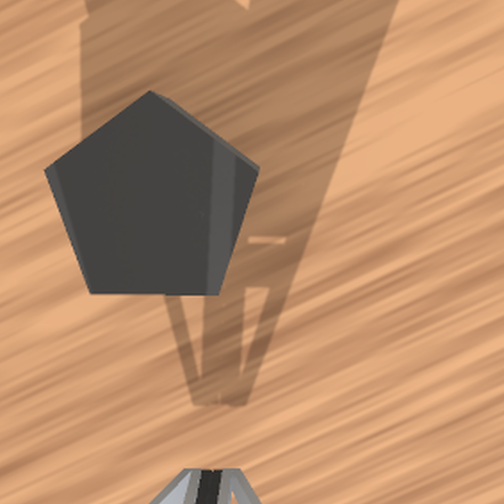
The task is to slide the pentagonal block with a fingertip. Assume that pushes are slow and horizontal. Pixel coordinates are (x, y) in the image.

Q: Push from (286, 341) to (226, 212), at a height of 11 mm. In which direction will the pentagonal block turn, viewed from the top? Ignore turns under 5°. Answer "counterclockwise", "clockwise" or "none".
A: counterclockwise
